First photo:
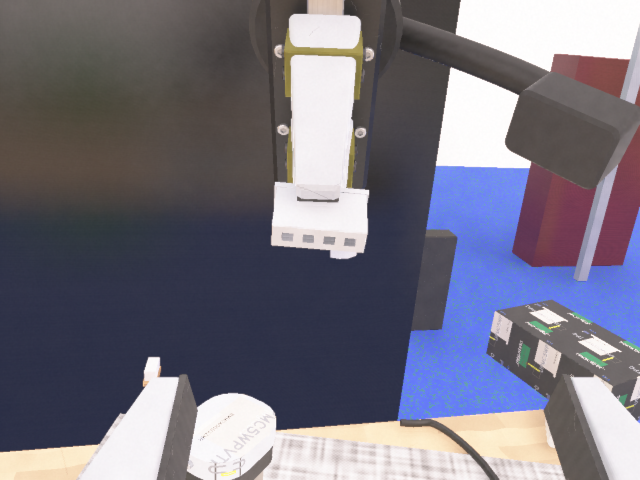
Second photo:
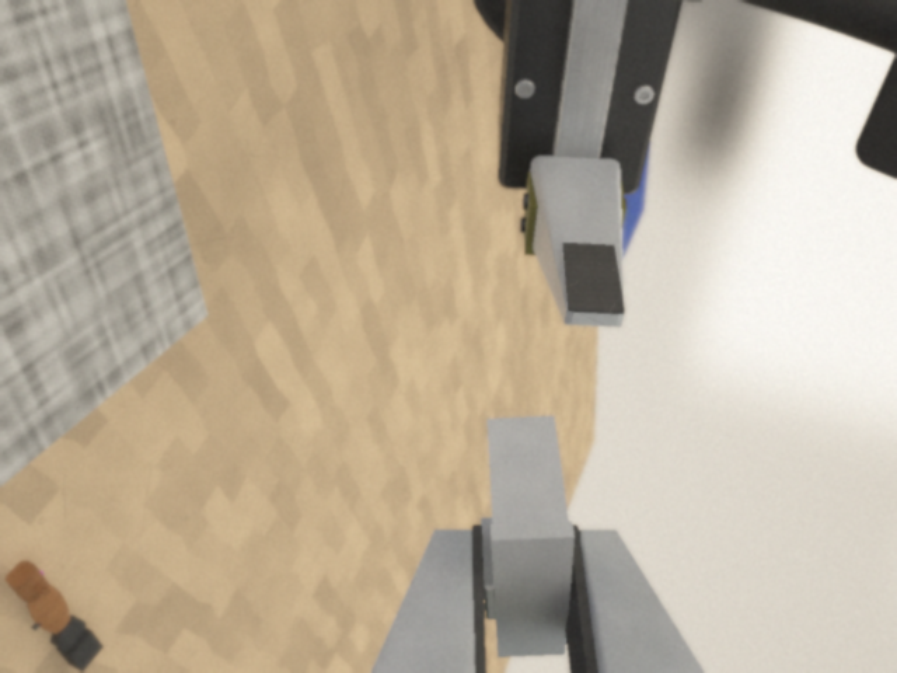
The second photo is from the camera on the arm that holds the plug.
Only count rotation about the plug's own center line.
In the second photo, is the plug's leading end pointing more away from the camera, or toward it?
away

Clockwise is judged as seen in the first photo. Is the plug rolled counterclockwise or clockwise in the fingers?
clockwise
